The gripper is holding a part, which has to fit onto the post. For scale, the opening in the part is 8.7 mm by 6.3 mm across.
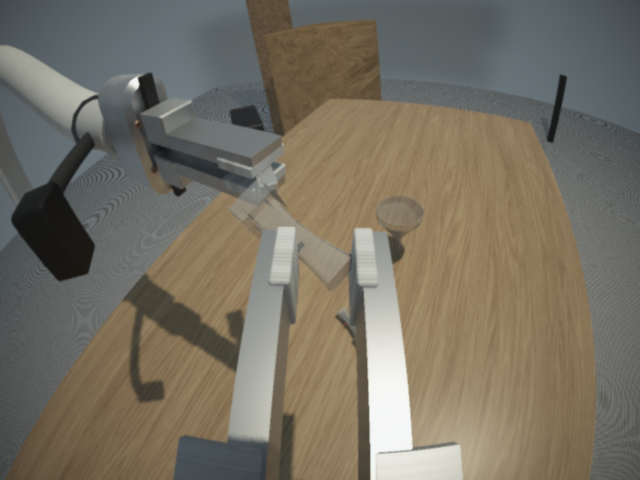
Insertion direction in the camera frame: [-0.32, -0.70, 0.63]
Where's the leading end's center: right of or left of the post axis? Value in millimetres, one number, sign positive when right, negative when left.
-8.9
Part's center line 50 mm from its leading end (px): (341, 273)
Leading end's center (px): (251, 203)
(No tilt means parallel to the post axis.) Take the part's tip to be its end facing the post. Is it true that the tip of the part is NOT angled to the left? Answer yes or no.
no
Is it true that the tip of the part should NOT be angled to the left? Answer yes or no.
yes
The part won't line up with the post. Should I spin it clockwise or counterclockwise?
Spin it 23° clockwise.
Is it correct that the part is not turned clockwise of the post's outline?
Yes
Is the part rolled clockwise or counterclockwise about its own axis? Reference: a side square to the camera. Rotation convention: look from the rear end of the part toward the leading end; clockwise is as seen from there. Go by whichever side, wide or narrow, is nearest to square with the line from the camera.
Clockwise
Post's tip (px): (269, 189)
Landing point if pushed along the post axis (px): (248, 194)
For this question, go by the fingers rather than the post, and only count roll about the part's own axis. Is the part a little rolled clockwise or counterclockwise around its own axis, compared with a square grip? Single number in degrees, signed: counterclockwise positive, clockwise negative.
24
